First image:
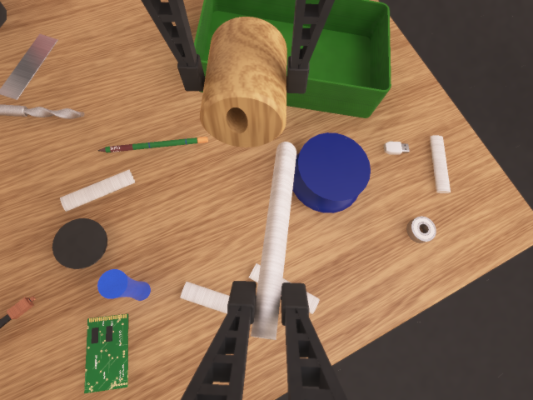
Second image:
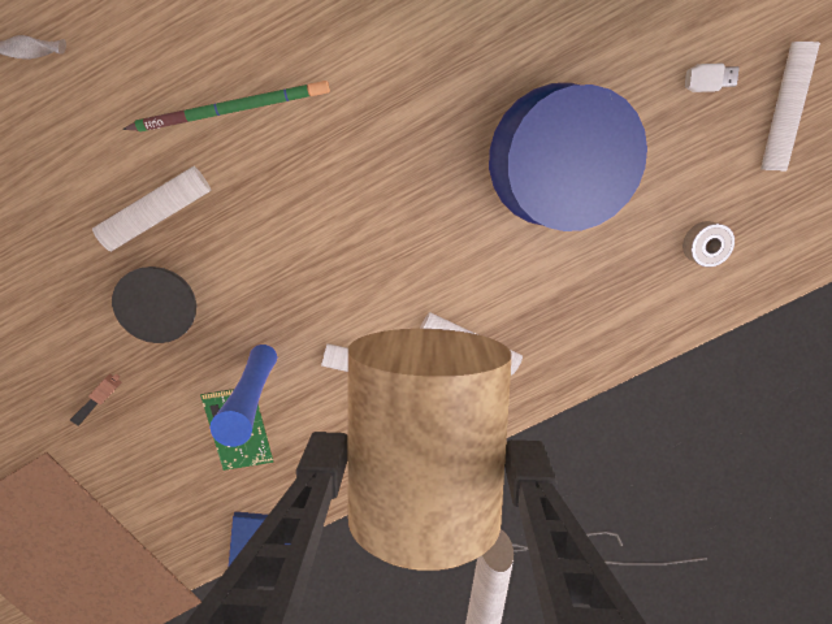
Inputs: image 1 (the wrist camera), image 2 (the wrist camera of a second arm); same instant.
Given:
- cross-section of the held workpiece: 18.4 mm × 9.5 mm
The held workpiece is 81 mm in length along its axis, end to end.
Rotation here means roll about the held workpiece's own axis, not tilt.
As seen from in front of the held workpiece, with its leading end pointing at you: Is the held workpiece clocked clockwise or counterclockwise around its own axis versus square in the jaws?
clockwise
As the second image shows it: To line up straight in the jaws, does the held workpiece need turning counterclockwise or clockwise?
counterclockwise
